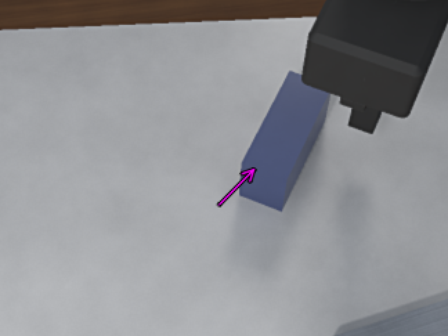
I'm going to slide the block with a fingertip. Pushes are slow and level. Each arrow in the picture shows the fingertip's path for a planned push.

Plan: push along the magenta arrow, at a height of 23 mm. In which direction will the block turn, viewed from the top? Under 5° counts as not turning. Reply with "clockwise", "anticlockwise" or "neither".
neither
